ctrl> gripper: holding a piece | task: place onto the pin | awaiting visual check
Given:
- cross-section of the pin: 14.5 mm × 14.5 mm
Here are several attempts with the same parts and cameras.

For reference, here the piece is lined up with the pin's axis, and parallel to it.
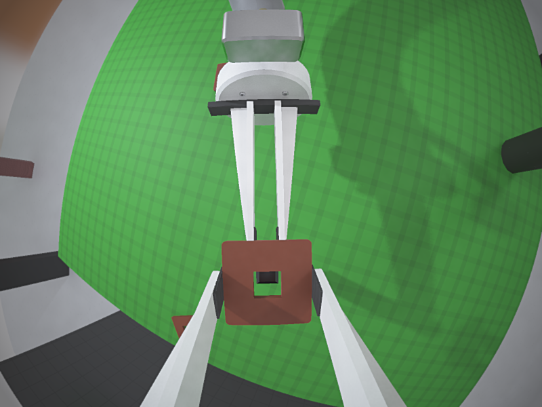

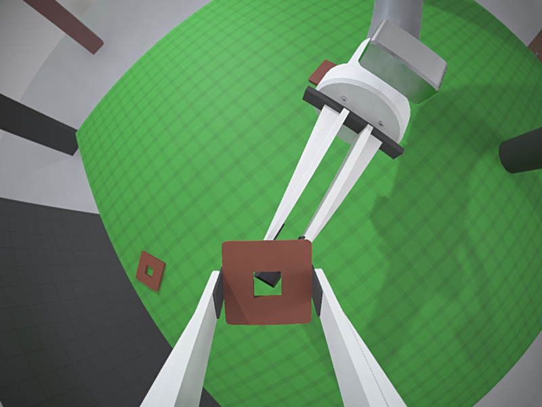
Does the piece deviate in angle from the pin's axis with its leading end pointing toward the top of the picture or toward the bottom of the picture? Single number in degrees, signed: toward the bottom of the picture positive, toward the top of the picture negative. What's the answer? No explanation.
0

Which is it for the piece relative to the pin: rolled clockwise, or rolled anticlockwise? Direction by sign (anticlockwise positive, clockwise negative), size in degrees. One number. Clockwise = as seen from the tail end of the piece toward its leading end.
33

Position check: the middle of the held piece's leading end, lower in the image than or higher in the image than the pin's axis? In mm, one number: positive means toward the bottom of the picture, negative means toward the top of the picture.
3
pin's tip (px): [270, 273]
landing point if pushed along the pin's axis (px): [267, 277]
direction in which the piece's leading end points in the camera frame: [-0.01, 0.06, 1.00]
